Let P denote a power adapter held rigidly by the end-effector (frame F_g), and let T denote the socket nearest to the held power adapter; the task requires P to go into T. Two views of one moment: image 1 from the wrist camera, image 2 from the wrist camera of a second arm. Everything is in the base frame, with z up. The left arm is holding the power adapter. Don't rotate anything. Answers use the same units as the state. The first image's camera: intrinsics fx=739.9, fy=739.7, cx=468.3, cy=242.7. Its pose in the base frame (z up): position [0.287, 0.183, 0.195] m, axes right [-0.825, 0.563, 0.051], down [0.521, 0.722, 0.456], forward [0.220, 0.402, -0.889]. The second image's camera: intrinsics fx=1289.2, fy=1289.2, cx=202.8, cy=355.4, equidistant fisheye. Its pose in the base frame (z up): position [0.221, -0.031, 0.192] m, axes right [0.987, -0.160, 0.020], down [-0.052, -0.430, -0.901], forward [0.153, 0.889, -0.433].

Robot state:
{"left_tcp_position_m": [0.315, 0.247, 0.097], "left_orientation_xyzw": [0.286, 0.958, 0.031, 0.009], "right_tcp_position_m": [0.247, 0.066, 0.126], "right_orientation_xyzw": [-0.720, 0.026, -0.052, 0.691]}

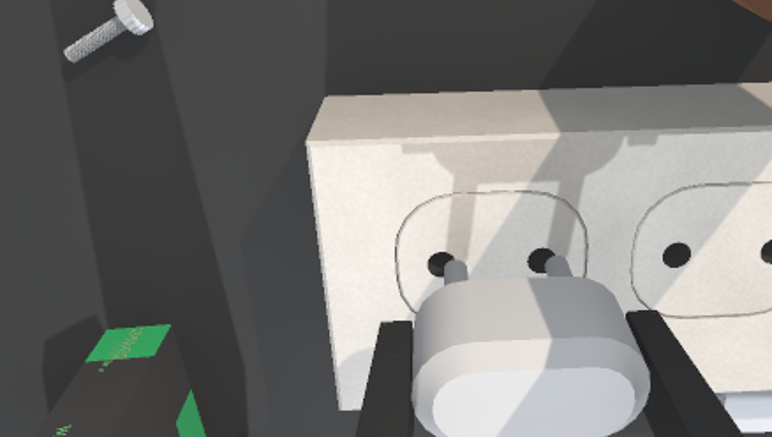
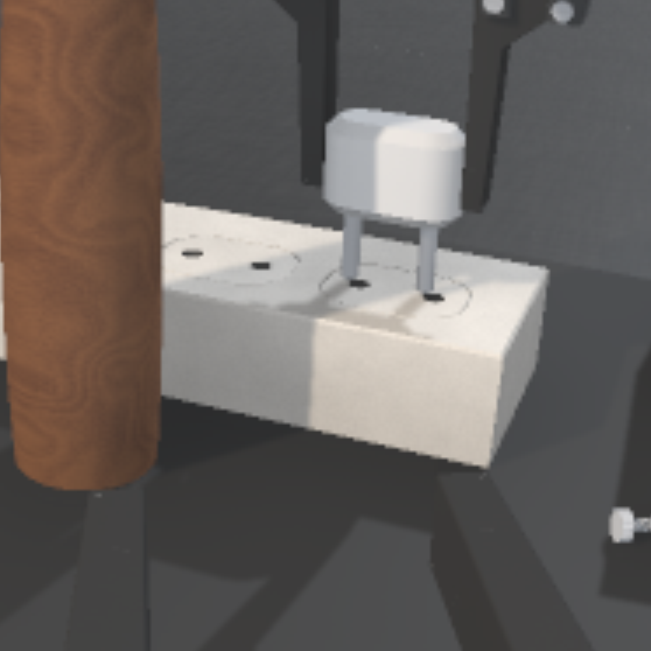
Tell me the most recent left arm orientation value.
[0.286, 0.958, 0.031, 0.009]
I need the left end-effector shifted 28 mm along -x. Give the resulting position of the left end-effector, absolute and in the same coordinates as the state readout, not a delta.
[0.287, 0.247, 0.097]
